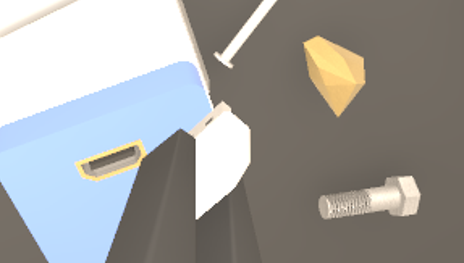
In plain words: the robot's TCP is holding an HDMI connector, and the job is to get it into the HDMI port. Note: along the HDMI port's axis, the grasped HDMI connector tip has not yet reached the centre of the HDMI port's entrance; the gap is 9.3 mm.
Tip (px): (207, 126)
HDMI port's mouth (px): (112, 162)
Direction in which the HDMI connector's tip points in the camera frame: [0.07, -0.56, 0.82]
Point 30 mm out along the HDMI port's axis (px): (122, 242)
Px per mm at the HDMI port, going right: 4.2
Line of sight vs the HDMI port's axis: 33°
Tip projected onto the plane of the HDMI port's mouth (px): (201, 106)
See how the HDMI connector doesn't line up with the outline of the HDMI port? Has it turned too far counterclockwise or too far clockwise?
counterclockwise
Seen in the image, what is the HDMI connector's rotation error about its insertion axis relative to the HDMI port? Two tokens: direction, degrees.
anticlockwise 30
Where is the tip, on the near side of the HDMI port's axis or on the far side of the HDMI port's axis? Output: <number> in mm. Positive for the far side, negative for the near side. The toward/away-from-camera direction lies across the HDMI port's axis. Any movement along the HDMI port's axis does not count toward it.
-9.8
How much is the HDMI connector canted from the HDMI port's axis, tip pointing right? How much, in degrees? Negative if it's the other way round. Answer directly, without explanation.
12
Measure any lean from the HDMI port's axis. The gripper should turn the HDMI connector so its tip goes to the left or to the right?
So the tip goes to the left.
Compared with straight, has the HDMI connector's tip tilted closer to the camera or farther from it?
Farther from the camera.
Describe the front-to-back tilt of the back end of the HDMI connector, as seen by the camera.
Leaning toward the camera
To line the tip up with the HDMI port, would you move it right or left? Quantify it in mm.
Left, 23.0 mm
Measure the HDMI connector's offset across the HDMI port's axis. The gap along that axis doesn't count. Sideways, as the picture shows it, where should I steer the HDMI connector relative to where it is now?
Further left
